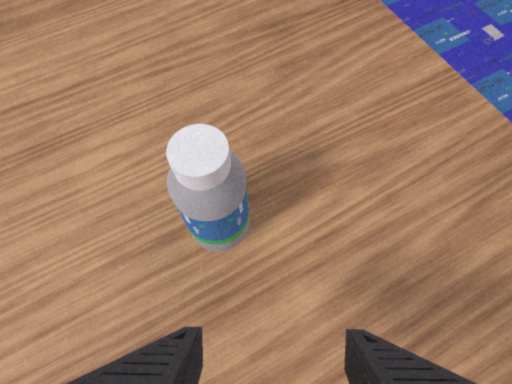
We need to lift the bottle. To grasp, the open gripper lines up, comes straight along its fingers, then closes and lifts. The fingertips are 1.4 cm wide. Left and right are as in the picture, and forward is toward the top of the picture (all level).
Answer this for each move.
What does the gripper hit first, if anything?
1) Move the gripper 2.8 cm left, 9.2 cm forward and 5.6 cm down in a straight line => The bottle
